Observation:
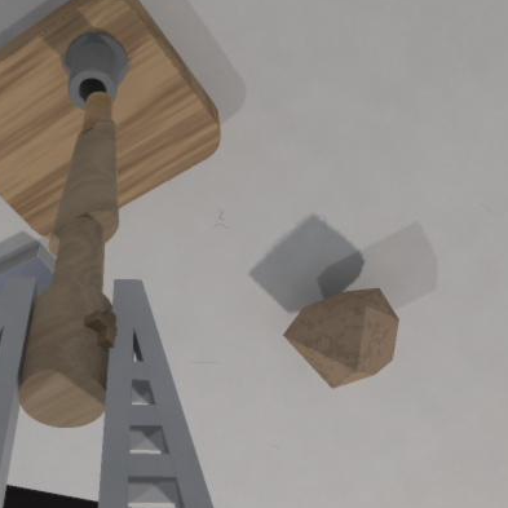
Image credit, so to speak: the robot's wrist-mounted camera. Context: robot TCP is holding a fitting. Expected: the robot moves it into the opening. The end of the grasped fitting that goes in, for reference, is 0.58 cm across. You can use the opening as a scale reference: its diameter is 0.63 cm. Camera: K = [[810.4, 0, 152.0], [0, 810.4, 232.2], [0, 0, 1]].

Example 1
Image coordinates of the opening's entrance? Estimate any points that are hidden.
(92, 91)

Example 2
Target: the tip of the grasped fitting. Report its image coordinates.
(99, 102)

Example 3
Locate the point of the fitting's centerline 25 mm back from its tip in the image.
(92, 165)

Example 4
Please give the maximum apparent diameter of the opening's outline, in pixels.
28 px

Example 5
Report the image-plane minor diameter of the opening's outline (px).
25 px

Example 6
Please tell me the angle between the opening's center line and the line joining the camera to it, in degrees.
28.1°

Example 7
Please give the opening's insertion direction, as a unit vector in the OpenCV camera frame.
[0.01, -0.61, 0.79]

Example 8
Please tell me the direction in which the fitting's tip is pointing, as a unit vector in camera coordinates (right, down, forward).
[0.01, -0.61, 0.79]

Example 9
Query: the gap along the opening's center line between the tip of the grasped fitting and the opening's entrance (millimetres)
9.7 mm

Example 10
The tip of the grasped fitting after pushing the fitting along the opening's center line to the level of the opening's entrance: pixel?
(102, 82)

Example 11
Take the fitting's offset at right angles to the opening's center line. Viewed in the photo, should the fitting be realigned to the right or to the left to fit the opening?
Left

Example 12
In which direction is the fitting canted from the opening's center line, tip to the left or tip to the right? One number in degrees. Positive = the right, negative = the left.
0.0

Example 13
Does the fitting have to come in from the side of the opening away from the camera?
No

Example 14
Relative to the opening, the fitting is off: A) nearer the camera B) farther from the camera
A

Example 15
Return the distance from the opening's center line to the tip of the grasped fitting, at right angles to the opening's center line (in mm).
3.3 mm
